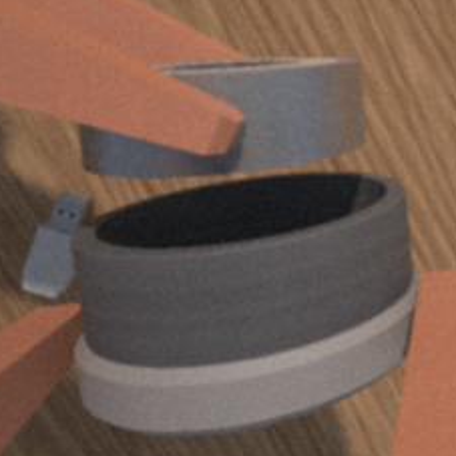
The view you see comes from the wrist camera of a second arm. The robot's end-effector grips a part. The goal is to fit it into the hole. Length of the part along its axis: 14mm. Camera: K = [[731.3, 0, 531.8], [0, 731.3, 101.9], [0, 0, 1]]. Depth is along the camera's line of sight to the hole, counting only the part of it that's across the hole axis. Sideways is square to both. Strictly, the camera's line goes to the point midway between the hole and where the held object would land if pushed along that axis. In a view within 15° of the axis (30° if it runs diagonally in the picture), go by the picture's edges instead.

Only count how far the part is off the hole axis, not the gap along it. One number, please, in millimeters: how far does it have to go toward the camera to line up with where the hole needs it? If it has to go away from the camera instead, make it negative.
+5.4 mm
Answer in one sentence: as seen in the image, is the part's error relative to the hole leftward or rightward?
Its error is leftward.
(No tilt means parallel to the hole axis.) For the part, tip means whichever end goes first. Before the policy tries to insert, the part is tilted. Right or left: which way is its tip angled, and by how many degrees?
Left, 2 degrees
